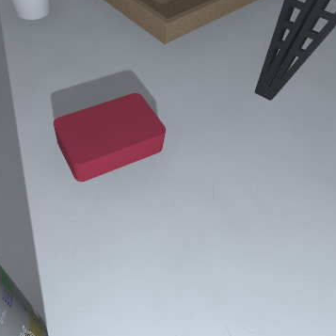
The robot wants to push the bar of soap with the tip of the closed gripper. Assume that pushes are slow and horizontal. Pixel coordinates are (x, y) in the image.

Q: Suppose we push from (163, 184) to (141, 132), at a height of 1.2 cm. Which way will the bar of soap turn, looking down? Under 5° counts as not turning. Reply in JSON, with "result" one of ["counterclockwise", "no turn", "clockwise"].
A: {"result": "counterclockwise"}
